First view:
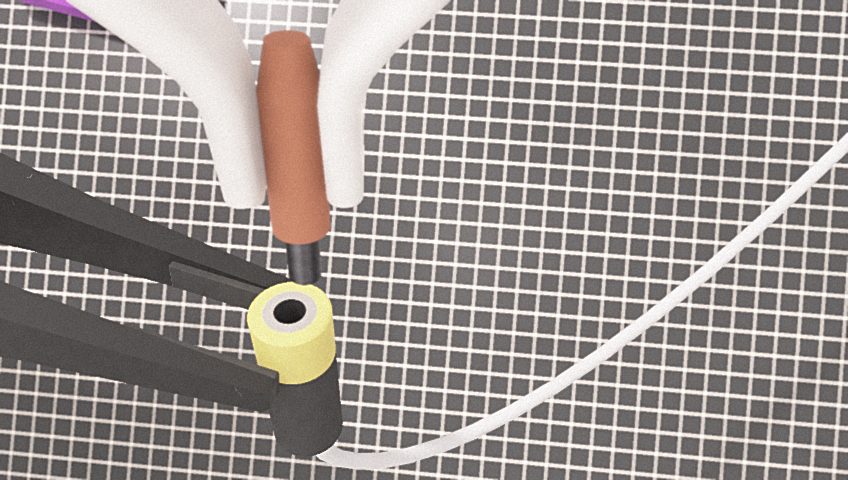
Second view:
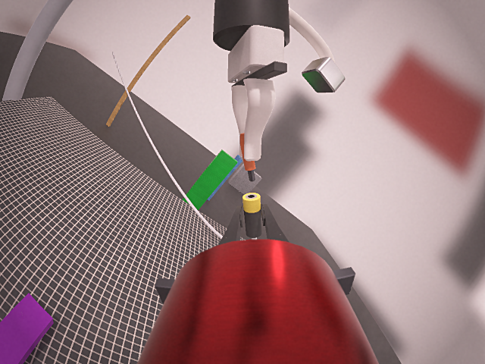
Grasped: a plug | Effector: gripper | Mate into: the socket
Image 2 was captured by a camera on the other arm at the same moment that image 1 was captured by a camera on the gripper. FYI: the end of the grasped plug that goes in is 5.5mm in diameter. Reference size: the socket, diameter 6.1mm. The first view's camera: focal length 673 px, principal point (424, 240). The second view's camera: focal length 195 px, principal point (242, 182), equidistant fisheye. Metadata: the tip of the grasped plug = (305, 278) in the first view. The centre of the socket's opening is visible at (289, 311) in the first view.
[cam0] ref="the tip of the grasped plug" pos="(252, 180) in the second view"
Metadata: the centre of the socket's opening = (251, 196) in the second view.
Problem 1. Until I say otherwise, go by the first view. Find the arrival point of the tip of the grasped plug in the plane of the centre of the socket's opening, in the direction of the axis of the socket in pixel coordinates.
(311, 325)
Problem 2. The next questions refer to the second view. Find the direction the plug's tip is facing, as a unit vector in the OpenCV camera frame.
[0.18, 0.91, 0.36]
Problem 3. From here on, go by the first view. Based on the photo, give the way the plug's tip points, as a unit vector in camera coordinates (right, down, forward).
[-0.05, 0.78, 0.62]
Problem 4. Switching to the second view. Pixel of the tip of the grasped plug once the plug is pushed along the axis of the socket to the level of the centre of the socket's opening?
(253, 193)
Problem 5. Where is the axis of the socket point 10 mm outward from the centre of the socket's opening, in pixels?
(250, 185)
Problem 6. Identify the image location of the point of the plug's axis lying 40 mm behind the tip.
(244, 135)
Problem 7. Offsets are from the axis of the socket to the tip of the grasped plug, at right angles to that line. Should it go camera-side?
Yes.
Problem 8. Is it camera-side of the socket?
No.
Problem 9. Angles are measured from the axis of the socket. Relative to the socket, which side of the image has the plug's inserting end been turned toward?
Right
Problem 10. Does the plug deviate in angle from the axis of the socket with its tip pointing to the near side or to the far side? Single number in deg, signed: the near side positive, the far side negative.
0
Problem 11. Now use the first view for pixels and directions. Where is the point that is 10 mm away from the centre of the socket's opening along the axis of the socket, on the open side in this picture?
(283, 274)
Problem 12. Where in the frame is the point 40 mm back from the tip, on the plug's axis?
(287, 49)
